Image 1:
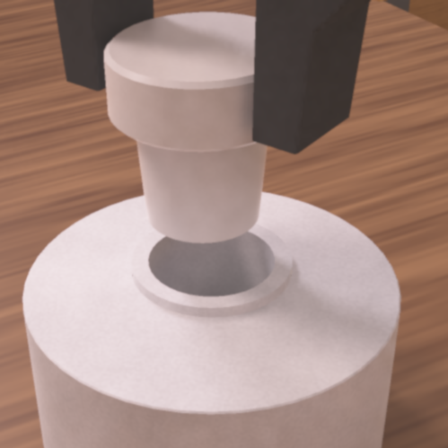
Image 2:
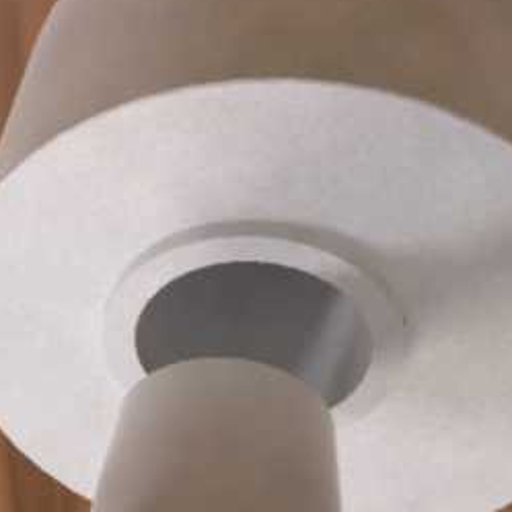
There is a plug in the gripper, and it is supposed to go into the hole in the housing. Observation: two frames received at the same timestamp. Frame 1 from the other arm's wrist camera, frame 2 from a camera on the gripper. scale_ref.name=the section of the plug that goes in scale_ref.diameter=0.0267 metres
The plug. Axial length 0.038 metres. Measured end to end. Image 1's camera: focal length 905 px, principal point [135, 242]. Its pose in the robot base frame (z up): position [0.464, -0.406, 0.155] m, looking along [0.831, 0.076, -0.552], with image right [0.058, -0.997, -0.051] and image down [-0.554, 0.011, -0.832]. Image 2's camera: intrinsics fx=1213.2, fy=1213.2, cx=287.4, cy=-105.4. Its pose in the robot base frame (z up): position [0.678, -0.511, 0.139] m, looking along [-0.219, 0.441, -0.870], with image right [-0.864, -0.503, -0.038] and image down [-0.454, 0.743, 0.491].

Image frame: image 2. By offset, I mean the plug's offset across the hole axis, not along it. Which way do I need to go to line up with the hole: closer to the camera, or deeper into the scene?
Closer to the camera.
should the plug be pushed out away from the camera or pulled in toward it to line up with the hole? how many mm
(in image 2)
pulled in toward the camera, 0.8 mm
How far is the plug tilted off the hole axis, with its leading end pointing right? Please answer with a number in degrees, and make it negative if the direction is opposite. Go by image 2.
0
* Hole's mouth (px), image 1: [211, 258]
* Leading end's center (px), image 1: [202, 212]
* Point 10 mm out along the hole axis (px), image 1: [210, 220]
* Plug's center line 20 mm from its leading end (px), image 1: [201, 127]
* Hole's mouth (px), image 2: [253, 347]
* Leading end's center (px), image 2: [225, 433]
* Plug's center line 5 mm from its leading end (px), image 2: [221, 475]
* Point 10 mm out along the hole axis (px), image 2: [247, 422]
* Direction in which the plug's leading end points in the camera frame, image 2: [0.04, -0.49, 0.87]
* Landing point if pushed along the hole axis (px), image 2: [233, 350]
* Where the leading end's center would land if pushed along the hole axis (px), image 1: [203, 254]
